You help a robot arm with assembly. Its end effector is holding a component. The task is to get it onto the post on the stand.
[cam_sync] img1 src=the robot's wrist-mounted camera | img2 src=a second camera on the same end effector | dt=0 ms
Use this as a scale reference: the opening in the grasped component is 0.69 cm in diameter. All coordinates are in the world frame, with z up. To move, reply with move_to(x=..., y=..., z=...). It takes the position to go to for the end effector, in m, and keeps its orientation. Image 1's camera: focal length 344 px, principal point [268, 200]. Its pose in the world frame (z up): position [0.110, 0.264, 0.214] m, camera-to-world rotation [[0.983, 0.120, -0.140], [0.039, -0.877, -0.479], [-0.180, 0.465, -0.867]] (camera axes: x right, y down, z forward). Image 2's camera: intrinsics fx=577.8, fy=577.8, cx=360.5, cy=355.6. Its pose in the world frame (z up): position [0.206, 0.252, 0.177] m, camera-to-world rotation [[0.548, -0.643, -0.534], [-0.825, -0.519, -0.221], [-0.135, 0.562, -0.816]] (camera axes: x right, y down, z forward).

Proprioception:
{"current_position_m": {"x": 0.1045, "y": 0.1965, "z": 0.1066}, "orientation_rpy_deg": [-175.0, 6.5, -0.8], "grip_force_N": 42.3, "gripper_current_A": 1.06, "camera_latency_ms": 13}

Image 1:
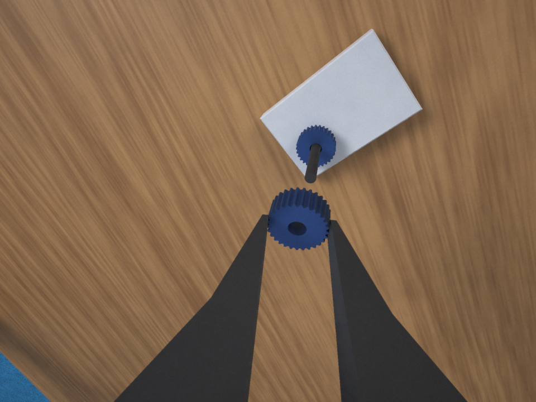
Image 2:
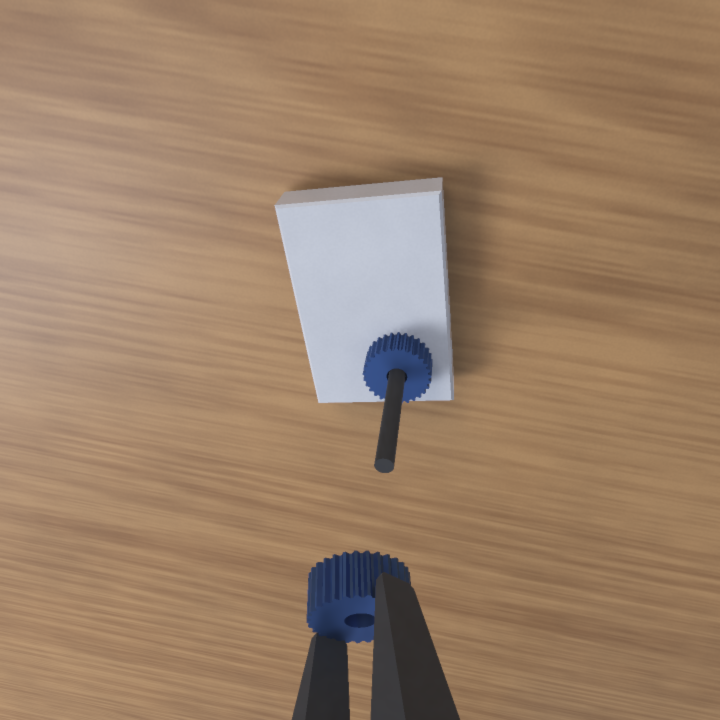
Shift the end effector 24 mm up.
move_to(x=0.1045, y=0.1965, z=0.1306)
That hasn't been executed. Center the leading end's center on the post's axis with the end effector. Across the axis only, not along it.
move_to(x=0.1059, y=0.1950, z=0.1066)
